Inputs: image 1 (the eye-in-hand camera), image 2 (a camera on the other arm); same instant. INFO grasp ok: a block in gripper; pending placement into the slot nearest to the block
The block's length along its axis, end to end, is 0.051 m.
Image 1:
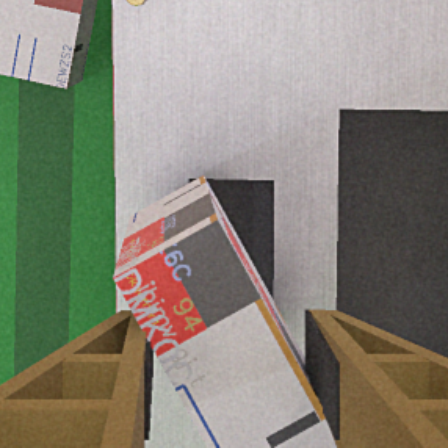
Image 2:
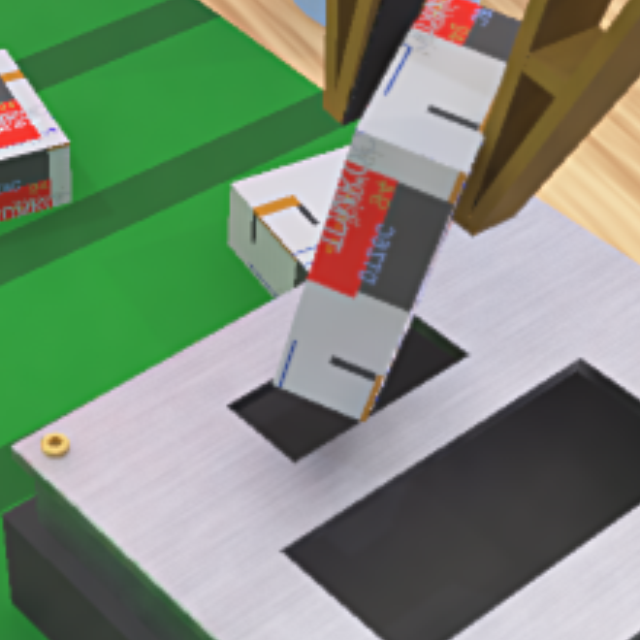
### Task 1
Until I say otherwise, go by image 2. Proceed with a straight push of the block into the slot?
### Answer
Not yet. Tilt the block's back end 9° left, pivoting on its leading end. Roll it 29° clockwise, as seen from its back end. Shift the block 0.003 m toward the camera. Then slide it straight in.
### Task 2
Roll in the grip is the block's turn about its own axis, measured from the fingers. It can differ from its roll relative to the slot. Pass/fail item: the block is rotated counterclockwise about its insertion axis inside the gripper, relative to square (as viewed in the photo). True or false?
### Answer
True
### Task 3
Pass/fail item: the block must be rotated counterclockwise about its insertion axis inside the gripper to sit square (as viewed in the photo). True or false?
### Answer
False
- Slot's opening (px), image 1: (231, 279)
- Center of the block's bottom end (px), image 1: (218, 287)
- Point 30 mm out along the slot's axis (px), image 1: (221, 338)
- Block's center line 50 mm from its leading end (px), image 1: (238, 378)
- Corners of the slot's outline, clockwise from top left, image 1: (188, 178), (274, 180), (273, 379), (189, 374)
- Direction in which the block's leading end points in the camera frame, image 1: [0.00, 0.00, 1.00]
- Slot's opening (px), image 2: (350, 380)
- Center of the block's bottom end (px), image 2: (355, 327)
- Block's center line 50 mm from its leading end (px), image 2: (448, 78)
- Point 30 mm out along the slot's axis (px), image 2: (370, 243)
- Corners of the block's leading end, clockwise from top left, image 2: (346, 240), (431, 275), (365, 422), (272, 384)
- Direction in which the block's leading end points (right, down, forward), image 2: [-0.17, 0.56, 0.81]
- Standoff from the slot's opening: 0.010 m
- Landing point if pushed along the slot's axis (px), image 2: (349, 369)
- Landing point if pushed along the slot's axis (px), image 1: (221, 271)
